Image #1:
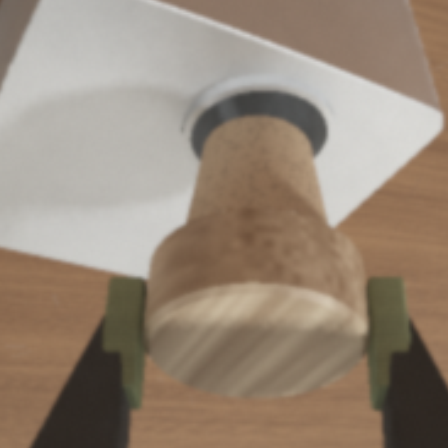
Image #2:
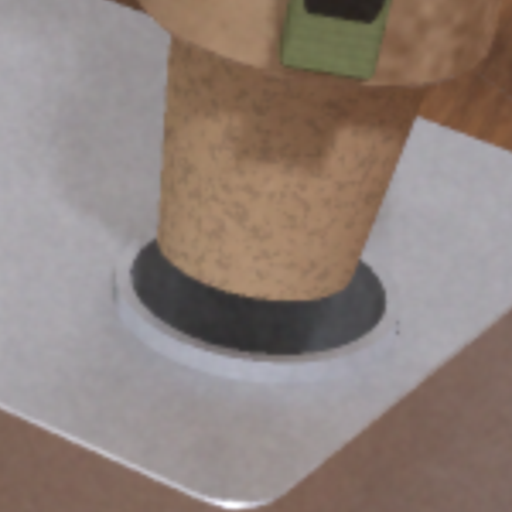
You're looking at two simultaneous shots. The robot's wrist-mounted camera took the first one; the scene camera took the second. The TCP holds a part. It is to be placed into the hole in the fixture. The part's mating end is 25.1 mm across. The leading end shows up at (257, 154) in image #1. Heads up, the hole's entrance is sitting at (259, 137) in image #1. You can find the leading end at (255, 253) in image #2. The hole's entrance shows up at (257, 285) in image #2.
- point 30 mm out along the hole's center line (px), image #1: (273, 276)
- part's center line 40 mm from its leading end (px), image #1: (256, 344)
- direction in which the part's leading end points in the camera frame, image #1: [0.00, -0.83, 0.56]
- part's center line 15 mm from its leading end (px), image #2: (284, 119)
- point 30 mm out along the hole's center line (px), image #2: (297, 22)
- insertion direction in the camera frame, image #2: [-0.03, 0.84, 0.55]
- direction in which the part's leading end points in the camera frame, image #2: [-0.11, 0.87, 0.49]
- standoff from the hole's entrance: 3.4 mm
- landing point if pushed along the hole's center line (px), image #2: (250, 281)
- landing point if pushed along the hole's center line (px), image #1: (256, 140)
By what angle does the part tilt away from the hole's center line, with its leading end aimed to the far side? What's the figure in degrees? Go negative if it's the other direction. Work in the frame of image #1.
4
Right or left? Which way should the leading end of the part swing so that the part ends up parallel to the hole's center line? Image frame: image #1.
left
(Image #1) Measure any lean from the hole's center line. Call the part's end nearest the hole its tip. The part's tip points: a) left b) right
b
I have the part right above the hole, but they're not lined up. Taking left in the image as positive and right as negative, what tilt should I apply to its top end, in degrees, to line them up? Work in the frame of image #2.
4°
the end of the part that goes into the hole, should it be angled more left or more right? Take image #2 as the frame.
right
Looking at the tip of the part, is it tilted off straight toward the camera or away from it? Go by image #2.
Toward
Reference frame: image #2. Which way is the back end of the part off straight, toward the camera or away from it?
Away from the camera, by 5°.
